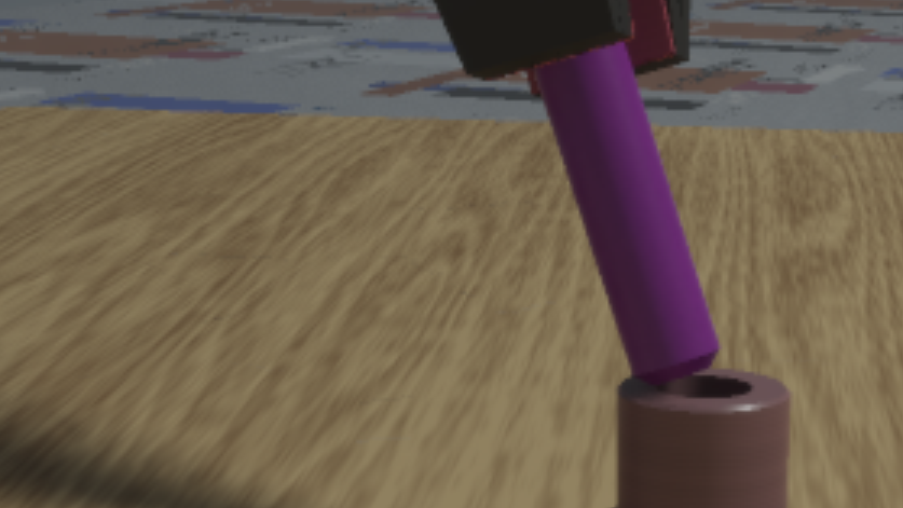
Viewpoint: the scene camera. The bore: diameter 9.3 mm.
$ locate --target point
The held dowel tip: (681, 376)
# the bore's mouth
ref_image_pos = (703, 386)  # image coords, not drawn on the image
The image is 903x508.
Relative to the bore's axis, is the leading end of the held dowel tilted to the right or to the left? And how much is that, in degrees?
right, 19°

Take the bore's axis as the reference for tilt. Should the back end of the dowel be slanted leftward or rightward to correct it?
It should be slanted rightward.

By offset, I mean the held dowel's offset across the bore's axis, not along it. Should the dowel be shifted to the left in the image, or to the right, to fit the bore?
It should be shifted to the right.

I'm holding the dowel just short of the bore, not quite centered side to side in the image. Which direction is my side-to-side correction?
Rightward.

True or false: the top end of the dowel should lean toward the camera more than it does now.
True

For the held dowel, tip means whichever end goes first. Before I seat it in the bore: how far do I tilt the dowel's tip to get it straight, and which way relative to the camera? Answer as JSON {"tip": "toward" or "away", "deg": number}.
{"tip": "away", "deg": 9}

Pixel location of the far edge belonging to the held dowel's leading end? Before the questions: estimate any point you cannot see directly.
(682, 373)

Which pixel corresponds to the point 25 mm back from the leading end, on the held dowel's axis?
(597, 114)

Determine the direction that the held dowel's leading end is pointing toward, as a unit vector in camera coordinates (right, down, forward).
[0.30, 0.93, 0.20]

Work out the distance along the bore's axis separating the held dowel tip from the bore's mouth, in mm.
1.2 mm

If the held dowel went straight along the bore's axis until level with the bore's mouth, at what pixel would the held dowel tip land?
(680, 388)

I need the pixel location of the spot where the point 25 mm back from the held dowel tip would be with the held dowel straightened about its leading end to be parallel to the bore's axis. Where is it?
(684, 103)
